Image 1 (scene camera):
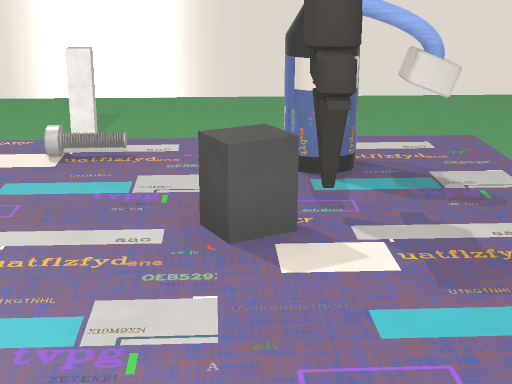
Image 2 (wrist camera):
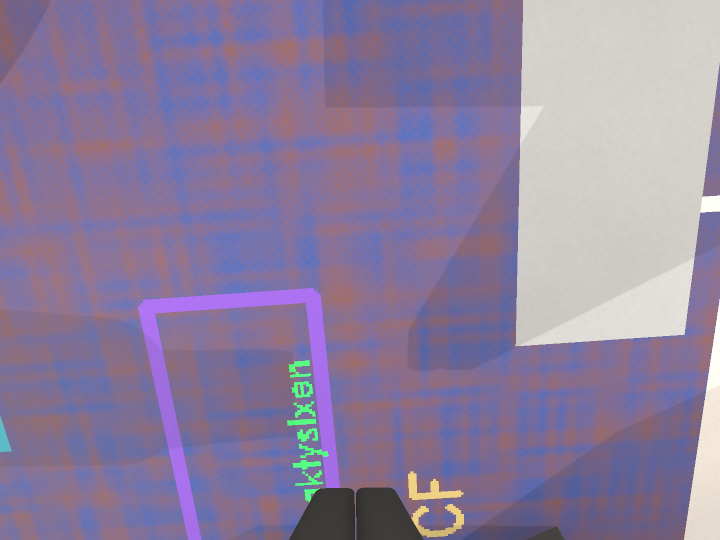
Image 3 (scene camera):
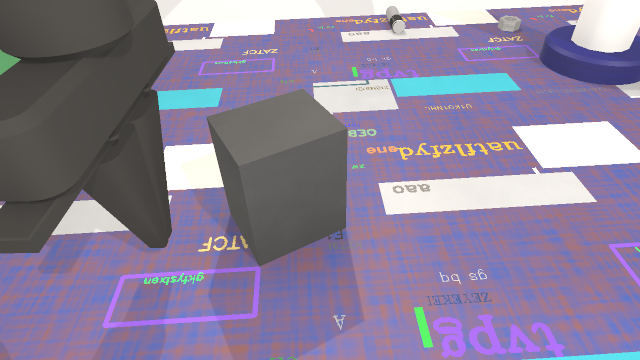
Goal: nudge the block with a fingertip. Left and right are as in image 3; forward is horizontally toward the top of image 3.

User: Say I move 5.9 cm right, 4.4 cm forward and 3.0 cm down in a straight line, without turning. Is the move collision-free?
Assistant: No
